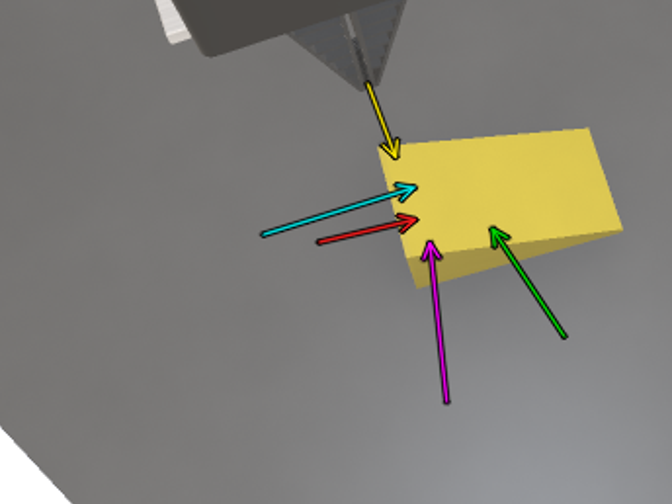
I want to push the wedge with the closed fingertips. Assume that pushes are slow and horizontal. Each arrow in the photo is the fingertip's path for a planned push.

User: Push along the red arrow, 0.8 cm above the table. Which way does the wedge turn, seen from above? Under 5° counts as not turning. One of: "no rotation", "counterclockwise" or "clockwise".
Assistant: no rotation

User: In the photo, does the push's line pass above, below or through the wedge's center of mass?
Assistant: Through it

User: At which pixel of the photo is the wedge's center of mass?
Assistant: (475, 204)

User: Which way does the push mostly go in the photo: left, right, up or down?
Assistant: right

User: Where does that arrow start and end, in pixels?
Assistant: From (319, 242) to (415, 219)
